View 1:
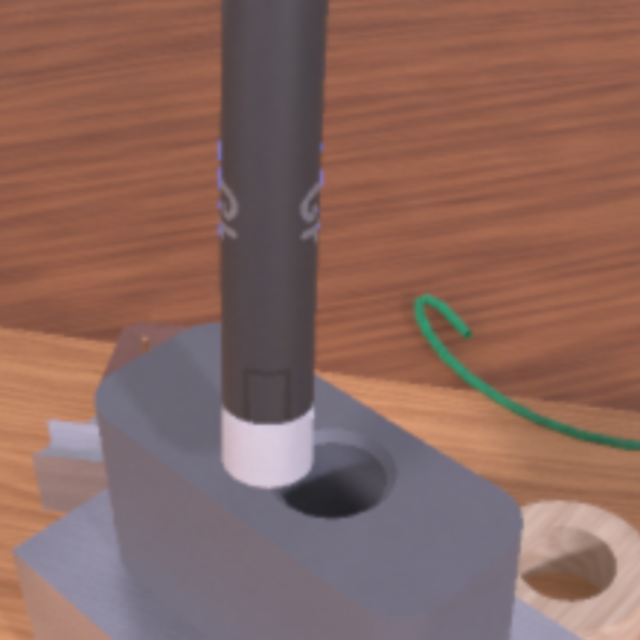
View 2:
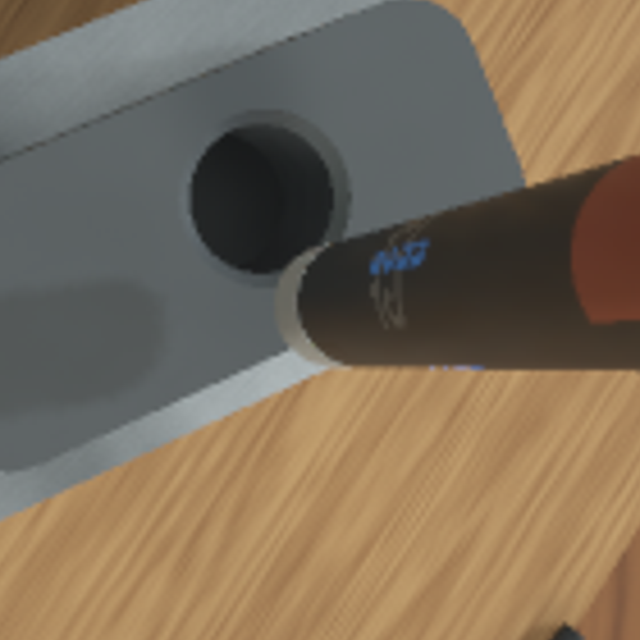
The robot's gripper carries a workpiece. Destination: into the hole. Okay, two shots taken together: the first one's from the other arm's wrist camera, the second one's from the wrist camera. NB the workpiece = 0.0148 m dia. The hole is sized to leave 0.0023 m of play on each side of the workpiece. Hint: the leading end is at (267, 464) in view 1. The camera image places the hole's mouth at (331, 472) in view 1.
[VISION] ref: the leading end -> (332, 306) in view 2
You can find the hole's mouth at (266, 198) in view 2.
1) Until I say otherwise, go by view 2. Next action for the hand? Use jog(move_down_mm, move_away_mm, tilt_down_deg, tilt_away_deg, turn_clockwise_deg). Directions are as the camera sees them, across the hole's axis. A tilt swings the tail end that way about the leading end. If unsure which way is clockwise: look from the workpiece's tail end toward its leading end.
jog(-13.2, -5.3, 4, 5, 0)
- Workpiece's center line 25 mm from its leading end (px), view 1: (268, 335)
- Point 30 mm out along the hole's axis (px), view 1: (330, 338)
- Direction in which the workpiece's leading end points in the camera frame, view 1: [-0.09, 0.86, 0.50]
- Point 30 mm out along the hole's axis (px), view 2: (349, 192)
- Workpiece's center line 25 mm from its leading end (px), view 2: (391, 298)
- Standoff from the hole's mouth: 11.1 mm
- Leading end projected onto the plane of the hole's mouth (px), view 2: (302, 302)
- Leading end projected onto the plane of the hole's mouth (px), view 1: (270, 511)
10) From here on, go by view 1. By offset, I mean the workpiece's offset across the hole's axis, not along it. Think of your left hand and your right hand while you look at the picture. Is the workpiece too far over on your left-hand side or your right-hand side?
It's too far over on the left-hand side.
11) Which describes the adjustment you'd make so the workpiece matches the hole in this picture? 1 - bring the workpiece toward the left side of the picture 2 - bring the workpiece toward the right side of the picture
2
